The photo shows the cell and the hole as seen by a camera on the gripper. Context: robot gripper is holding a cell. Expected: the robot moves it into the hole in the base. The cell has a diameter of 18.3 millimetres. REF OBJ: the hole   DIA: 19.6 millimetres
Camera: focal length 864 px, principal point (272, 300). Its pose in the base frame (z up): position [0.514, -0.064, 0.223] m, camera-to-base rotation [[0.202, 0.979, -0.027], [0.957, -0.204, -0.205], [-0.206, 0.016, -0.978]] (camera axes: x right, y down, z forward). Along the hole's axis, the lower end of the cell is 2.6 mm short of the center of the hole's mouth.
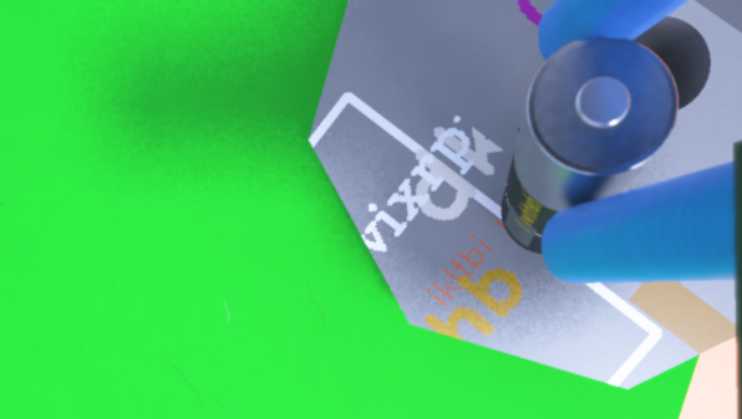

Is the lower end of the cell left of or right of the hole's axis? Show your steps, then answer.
Tip at (547, 209), hole at (657, 65)
Gap along the axis ≈ 2.6 mm
Pushed straight in, it lands at (546, 210)
Its miss has a component of 109.7 px left
Scale that way ≈ 5.29 px/mm
Offset = 109.7 / 5.29 = 20.7 mm
So: left
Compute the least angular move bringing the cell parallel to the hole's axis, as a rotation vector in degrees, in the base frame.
[1, 7, 0]
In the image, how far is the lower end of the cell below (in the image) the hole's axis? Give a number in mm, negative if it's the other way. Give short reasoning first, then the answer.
Tip at (547, 209), hole at (657, 65)
Gap along the axis ≈ 2.6 mm
Pushed straight in, it lands at (546, 210)
Its miss has a component of 141.6 px down in the image
Scale that way ≈ 5.01 px/mm
Offset = 141.6 / 5.01 = 28.3 mm
So: 28.3
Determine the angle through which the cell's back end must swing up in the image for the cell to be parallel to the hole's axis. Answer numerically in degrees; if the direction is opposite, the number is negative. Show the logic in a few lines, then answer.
Tip at (547, 209)
50 mm back along its center line: (584, 138)
If it were straight, that would be at (585, 179)
The difference has a component of 41.7 px up in the image
At about 6.99 px/mm, that's 41.7 / 6.99 = 6.0 mm
Its back end leans asin(6.0 / 50) = 7° that way, so its tip points down in the image
So: -7
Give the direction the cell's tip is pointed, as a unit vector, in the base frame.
[0.12, -0.02, -0.99]
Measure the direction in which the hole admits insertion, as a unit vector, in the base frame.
[0.00, 0.00, -1.00]
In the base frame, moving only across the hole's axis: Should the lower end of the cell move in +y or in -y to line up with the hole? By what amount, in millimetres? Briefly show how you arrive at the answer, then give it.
Move right ≈ 20.8 mm, along [0.21, 0.98, 0.00]
Move down in the image ≈ -28.3 mm, along [0.98, -0.21, 0.00]
y: 20.8 × 0.98 + -28.3 × -0.21 = 26.3 mm
So: +y, 26.3 mm
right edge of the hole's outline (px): (710, 63)
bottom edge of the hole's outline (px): (656, 115)
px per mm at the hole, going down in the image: 5.1
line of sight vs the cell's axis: 13°
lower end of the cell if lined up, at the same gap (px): (660, 62)
